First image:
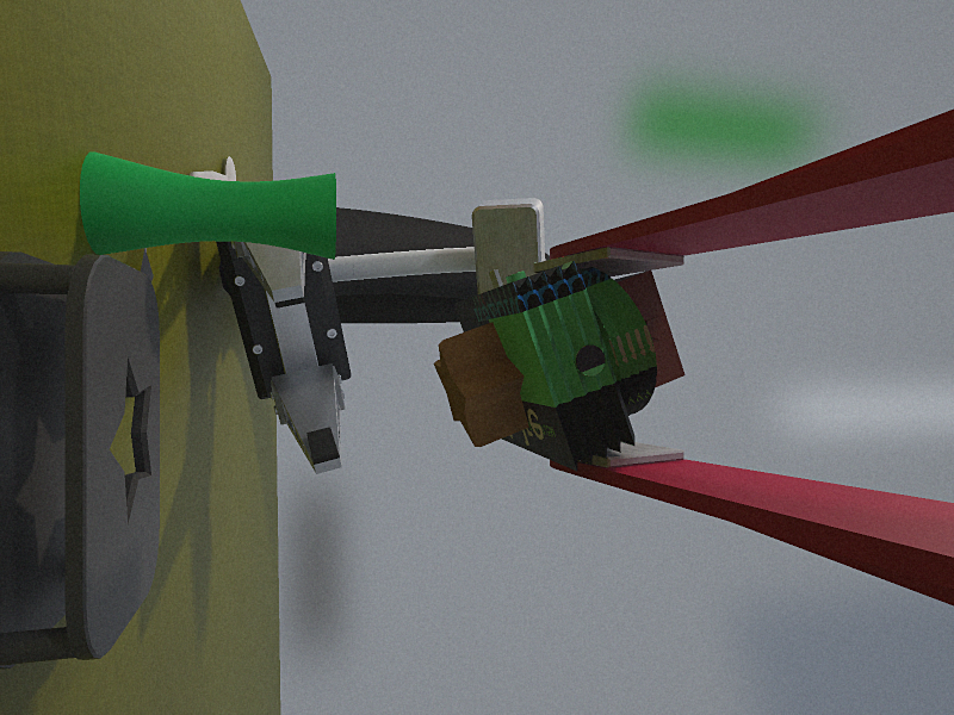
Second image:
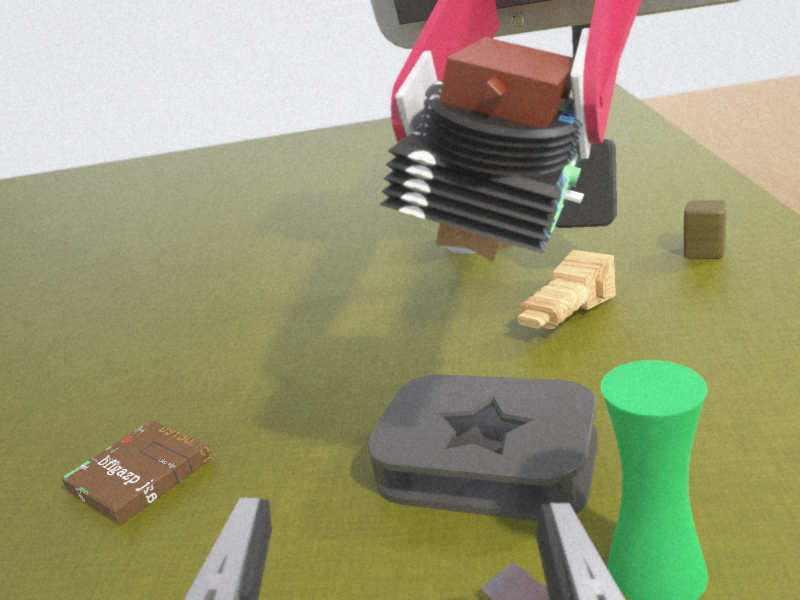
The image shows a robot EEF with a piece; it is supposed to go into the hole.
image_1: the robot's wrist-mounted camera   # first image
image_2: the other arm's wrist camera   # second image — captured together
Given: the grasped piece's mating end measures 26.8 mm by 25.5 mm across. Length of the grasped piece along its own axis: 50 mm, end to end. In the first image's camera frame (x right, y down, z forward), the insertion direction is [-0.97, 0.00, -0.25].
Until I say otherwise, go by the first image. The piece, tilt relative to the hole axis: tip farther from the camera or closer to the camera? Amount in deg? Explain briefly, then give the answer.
If it were straight, the piece would be seen about 102° from end-on
It's seen about 100° from end-on
Its tail end leans 102 - 100 = 2° closer to the camera, so its tip points farther from the camera
Final answer: farther, 2 degrees
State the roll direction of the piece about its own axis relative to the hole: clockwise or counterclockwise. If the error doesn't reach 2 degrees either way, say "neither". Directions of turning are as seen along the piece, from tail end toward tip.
neither
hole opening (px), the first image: [135, 437]
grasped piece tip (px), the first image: [452, 394]
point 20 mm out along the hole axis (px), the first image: [237, 434]
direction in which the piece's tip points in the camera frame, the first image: [-0.91, 0.34, -0.24]
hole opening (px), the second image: [481, 425]
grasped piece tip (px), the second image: [474, 238]
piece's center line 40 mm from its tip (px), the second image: [508, 97]
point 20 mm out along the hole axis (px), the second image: [473, 374]
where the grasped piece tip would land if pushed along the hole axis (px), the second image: [501, 434]
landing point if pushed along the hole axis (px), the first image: [140, 399]
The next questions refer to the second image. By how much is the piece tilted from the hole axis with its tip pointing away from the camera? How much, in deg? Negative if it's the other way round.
6
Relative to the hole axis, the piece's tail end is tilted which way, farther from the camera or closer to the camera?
closer
